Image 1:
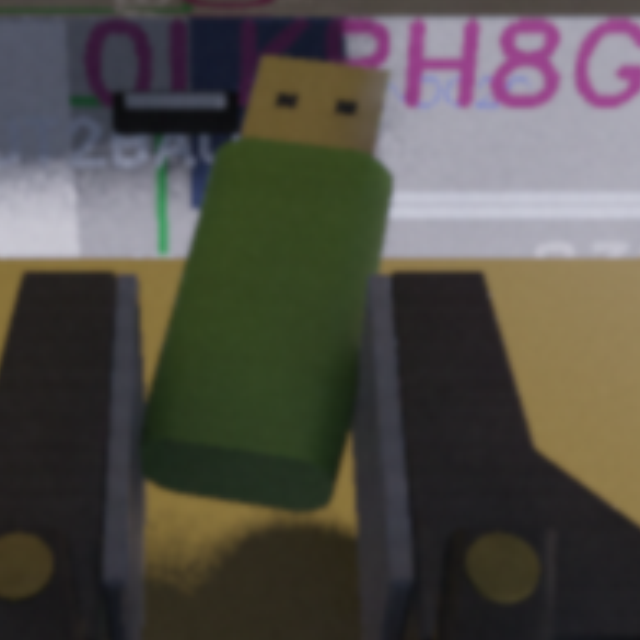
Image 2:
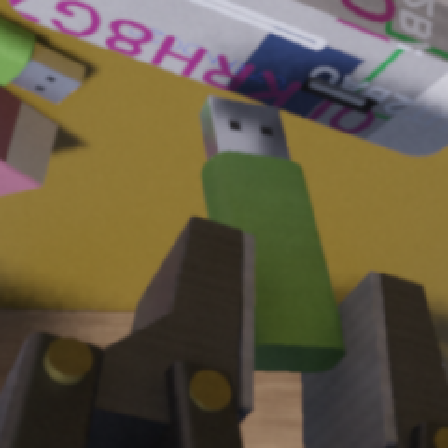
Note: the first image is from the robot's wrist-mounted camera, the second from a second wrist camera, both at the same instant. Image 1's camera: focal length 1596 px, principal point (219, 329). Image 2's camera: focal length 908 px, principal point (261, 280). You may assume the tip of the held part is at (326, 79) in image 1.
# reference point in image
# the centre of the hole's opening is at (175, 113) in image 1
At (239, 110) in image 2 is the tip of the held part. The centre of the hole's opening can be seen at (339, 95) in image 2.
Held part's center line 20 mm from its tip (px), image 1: (288, 241)
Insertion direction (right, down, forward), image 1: [0.00, -0.57, 0.82]
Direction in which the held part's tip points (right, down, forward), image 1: [0.20, -0.77, 0.61]
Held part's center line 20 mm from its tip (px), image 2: (261, 213)
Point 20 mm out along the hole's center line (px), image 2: (325, 210)
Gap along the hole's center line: 4.9 mm
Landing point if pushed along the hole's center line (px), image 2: (243, 83)
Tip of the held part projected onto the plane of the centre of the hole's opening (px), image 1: (323, 56)
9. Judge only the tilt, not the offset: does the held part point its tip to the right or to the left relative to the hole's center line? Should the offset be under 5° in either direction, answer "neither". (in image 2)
Left
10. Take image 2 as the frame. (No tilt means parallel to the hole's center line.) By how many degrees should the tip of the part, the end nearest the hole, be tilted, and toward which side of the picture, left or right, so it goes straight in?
17° to the right
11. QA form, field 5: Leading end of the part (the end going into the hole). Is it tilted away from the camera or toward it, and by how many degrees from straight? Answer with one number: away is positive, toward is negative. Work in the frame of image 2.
12°
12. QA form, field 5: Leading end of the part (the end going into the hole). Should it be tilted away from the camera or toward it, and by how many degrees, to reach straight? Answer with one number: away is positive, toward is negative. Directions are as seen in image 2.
-12°
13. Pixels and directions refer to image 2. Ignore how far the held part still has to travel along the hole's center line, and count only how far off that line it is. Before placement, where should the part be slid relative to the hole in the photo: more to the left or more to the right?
It should be slid more to the right.
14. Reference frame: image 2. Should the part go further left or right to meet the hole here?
right
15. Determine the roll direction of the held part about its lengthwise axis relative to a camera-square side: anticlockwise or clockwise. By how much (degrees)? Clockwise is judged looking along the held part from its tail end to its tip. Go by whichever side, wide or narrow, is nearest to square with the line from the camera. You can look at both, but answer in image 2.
31° clockwise
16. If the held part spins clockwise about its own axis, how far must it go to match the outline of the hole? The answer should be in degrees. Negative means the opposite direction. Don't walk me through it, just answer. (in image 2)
0
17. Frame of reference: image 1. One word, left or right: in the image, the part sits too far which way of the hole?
right
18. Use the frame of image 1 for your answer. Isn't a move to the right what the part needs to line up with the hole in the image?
No
